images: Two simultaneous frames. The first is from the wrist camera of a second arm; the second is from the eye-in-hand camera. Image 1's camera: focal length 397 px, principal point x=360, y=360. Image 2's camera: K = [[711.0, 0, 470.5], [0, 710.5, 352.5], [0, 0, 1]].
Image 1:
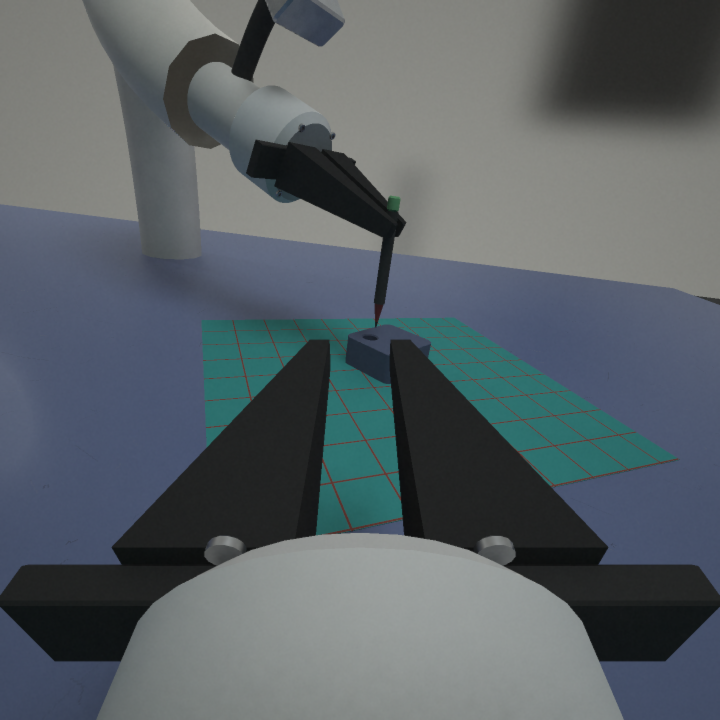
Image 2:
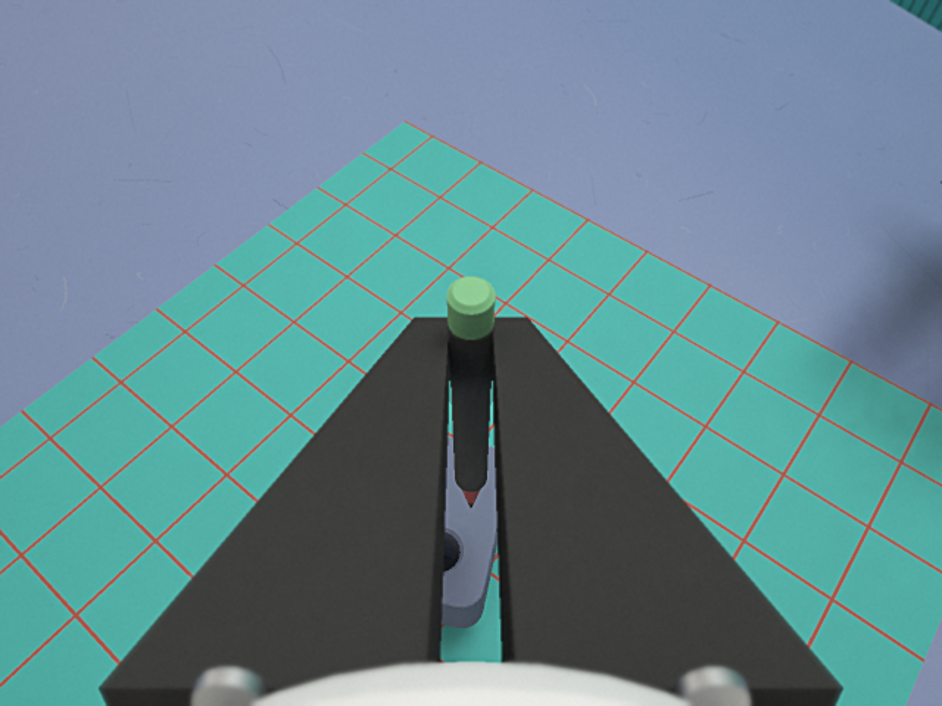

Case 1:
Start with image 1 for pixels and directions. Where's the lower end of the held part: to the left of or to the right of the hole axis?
right

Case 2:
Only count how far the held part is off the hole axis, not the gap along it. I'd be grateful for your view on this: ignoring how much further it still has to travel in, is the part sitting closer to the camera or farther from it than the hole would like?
closer

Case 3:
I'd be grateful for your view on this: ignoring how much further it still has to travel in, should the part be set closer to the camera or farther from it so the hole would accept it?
farther

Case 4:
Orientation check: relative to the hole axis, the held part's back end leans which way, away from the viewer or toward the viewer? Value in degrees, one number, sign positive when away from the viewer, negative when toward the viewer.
0

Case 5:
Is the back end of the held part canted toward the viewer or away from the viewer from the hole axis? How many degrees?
0°

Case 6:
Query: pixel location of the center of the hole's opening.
x=370, y=337

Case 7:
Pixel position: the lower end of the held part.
x=375, y=327

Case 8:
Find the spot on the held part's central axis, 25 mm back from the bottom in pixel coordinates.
x=380, y=293

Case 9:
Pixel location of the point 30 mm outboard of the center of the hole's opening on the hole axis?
x=375, y=298

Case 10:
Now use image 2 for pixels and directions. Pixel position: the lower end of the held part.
x=470, y=506

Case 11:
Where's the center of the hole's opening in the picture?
x=439, y=550

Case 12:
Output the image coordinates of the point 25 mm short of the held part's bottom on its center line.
x=470, y=464

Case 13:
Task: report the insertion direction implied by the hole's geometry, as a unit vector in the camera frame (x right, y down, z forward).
[0.00, 0.56, 0.83]

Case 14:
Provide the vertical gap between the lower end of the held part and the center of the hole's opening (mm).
12.2 mm

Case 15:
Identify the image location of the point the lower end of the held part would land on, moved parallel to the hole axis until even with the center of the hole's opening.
x=470, y=523

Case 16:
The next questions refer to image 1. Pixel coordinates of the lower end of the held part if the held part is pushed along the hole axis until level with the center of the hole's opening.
x=373, y=342
